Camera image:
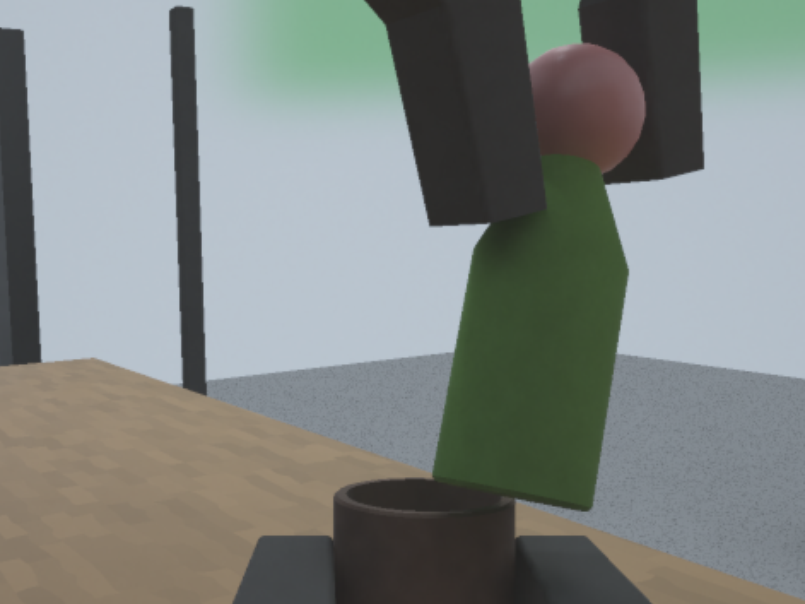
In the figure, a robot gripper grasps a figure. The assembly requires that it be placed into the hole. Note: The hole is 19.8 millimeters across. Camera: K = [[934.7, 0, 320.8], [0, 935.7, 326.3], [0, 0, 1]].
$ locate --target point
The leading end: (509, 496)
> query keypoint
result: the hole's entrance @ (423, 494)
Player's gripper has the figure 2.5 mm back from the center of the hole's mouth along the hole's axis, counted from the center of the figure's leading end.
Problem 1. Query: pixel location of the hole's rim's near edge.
(419, 511)
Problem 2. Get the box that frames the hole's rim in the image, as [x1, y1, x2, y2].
[346, 479, 502, 511]
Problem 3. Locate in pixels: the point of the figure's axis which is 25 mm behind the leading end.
(545, 284)
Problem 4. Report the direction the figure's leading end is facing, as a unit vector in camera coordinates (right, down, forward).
[-0.20, 0.97, -0.15]
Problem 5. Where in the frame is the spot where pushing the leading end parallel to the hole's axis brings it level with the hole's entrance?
(509, 517)
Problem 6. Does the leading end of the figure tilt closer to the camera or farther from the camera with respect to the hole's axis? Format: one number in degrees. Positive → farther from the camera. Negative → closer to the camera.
-12
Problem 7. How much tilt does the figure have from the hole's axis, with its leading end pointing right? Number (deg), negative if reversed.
-10
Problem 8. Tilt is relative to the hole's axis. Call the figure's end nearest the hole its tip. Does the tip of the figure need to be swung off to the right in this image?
Yes.
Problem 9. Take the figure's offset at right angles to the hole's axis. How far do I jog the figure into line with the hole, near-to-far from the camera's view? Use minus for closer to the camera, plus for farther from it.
+11.6 mm
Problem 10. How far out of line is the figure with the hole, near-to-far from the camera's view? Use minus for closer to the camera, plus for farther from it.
-11.6 mm
